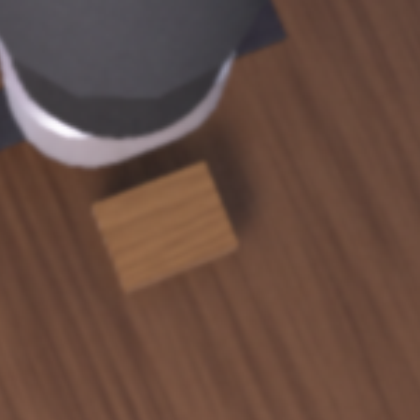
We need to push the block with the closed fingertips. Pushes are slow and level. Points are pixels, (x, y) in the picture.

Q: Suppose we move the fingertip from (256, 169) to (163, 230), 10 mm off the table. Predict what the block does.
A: It slides along with almost no turn.
